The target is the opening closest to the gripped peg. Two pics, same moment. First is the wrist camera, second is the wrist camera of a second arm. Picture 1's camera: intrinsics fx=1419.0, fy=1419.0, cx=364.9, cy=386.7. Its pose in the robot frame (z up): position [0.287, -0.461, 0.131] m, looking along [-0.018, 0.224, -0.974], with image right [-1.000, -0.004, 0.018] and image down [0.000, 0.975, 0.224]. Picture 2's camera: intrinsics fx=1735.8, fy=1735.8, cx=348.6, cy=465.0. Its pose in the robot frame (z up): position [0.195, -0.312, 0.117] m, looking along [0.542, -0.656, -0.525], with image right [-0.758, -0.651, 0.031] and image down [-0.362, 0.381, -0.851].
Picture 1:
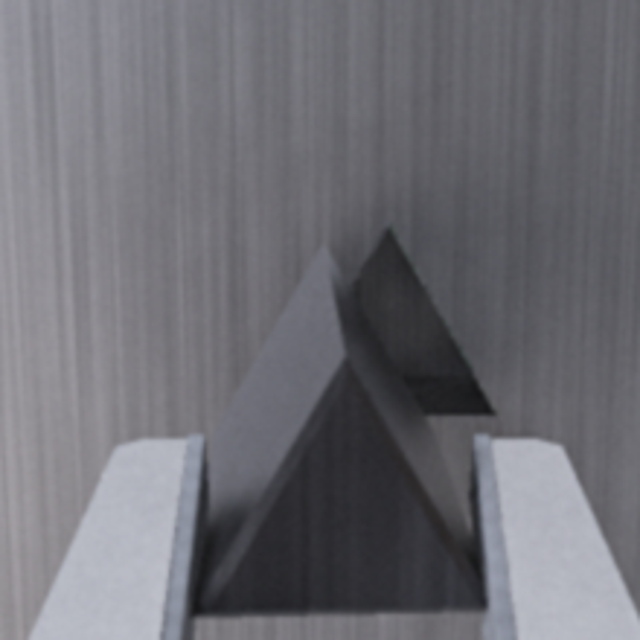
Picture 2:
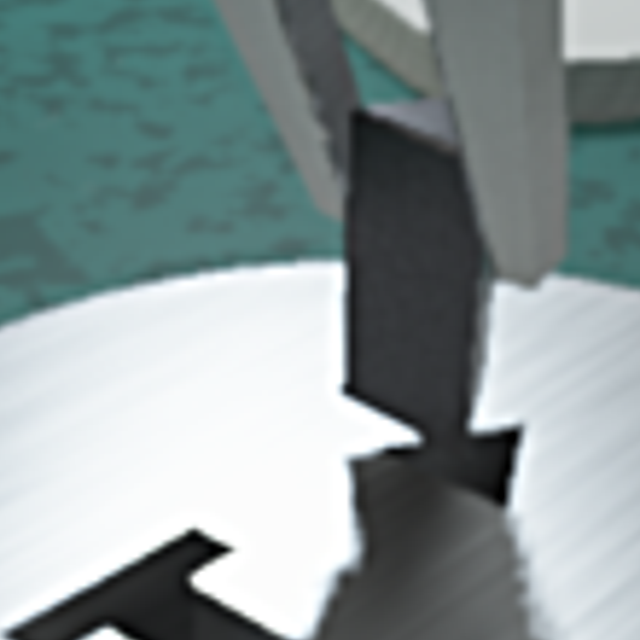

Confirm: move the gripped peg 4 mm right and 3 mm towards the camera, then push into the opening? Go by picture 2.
Not yet. Tilt the gripped peg's tail end 4° away from the camera, pivoting on its leading end. Then make that move, and guide it straight in.
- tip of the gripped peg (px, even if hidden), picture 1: [323, 368]
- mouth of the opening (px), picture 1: [388, 354]
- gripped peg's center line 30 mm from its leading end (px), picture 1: [342, 513]
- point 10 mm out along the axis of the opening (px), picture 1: [393, 383]
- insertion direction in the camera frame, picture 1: [-0.02, -0.22, 0.97]
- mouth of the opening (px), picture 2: [468, 458]
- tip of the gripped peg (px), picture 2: [430, 413]
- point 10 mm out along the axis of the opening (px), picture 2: [475, 373]
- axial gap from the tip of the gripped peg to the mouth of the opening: 3 mm
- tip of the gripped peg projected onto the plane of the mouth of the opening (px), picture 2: [428, 442]
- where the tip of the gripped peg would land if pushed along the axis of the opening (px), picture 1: [323, 359]
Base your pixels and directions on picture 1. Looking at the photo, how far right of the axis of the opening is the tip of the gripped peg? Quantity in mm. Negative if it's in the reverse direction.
-5
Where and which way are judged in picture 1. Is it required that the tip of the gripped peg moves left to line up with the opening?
no
